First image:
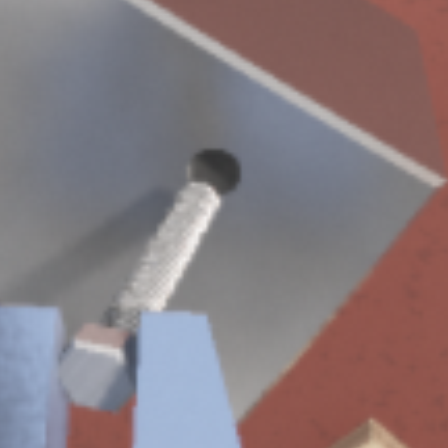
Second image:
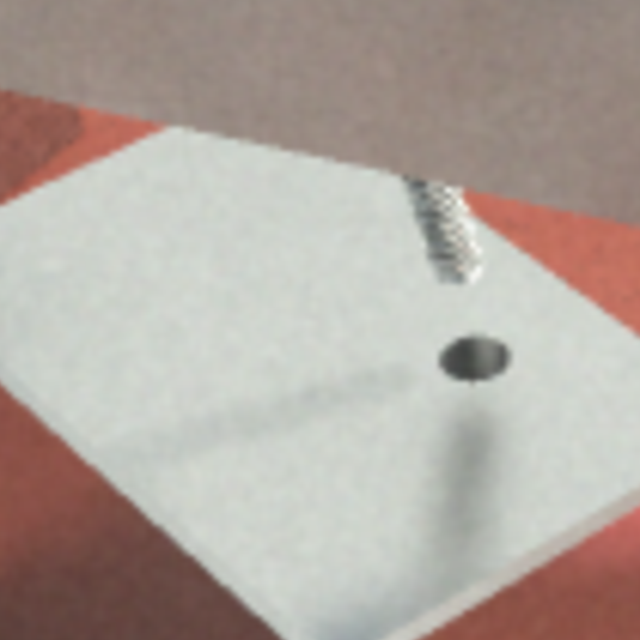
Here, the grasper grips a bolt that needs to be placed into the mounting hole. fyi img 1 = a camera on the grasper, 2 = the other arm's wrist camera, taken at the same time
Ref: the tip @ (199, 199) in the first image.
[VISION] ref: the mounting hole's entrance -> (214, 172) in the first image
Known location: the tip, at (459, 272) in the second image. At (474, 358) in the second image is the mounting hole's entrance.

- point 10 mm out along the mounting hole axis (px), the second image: (463, 255)
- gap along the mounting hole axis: 7 mm
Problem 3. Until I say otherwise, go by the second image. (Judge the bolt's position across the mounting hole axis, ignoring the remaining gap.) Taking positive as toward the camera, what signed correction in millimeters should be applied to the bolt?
+1 mm
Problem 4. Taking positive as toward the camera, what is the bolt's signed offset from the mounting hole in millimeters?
-1 mm
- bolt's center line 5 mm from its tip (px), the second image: (441, 218)
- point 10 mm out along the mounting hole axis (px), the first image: (207, 220)
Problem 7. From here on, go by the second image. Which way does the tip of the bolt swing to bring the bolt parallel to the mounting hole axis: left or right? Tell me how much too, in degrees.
left, 9.7°
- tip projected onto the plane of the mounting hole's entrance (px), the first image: (204, 164)
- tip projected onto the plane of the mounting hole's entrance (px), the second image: (467, 349)
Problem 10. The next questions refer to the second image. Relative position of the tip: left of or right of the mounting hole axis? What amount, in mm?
0 mm
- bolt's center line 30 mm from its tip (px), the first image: (99, 372)
